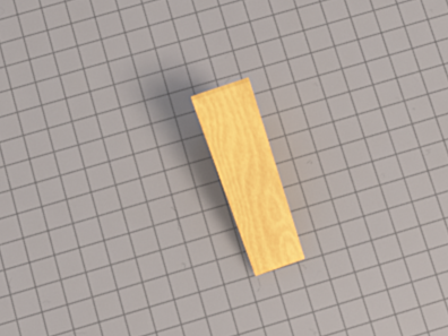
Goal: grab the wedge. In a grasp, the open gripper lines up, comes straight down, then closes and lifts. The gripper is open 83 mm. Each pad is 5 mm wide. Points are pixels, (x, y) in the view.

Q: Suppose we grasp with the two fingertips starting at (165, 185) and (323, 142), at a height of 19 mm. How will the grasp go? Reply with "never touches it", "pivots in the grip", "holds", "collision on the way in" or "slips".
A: holds
